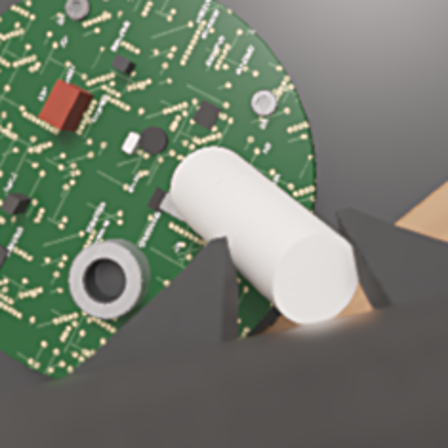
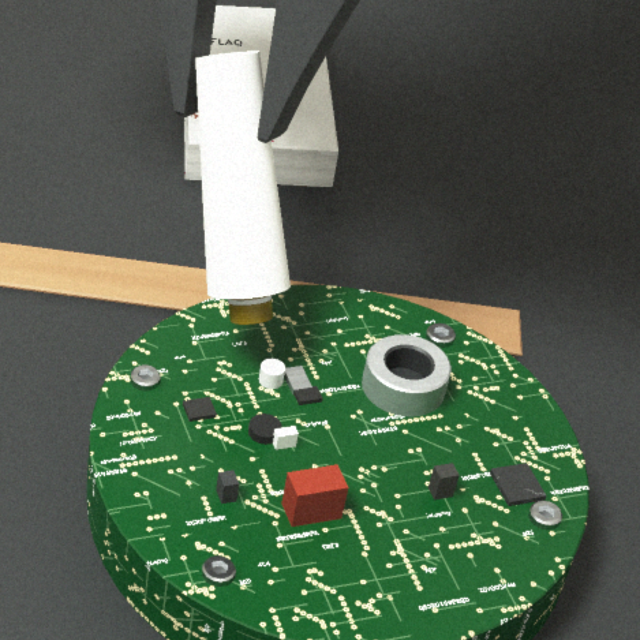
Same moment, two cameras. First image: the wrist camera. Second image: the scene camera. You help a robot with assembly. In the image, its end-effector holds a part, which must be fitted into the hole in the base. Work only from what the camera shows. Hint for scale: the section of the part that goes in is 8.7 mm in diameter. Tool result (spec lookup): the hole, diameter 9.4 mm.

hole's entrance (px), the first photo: [104, 280]
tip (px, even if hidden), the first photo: [202, 180]
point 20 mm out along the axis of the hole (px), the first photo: [66, 298]
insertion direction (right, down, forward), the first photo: [0.16, 0.07, 0.98]
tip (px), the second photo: [251, 319]
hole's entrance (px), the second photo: [409, 362]
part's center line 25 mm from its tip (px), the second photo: [240, 196]
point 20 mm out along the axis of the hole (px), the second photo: [427, 288]
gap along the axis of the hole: 0.76 cm
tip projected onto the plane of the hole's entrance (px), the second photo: [247, 347]
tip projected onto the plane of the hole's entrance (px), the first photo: [210, 180]
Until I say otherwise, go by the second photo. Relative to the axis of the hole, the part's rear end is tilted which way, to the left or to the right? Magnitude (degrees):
15.1 degrees left
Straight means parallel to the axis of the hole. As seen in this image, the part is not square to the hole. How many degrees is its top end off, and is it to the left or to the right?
15.1 degrees, to the left
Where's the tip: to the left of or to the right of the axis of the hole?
left
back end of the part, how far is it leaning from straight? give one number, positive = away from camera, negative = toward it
+28.1°
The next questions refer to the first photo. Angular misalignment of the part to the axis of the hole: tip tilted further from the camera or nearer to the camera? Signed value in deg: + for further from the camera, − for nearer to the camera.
+23.6
